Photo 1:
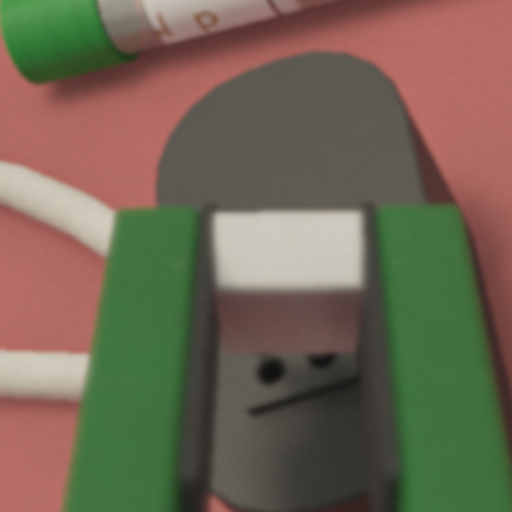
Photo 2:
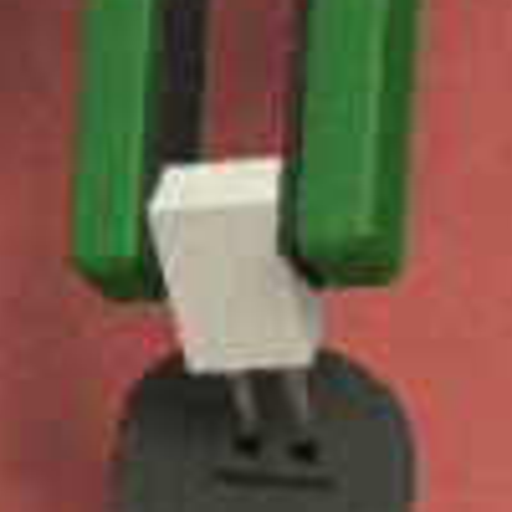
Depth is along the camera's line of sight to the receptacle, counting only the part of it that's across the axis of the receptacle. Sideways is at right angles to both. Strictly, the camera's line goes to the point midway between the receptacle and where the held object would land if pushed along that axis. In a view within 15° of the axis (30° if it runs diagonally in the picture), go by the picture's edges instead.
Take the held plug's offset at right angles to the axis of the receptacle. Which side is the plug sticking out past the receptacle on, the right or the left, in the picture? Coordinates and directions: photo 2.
left
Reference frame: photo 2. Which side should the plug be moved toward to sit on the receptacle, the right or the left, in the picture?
right
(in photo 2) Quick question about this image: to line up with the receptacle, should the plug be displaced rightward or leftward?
It should be displaced rightward.
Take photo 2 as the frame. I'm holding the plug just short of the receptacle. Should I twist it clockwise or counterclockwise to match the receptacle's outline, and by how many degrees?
Counterclockwise, 10 degrees.
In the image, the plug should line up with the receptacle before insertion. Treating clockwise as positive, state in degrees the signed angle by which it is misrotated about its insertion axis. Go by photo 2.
+10°
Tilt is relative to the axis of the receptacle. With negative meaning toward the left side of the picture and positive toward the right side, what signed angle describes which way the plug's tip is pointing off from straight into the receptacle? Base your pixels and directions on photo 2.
+20°
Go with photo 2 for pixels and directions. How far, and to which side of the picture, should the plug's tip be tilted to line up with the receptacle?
20° to the left
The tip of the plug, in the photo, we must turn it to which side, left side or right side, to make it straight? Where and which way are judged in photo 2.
left
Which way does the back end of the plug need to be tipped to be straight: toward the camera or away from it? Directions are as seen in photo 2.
The back end needs to be tipped toward the camera.
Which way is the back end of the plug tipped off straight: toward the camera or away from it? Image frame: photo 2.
The back end is tipped away from the camera.
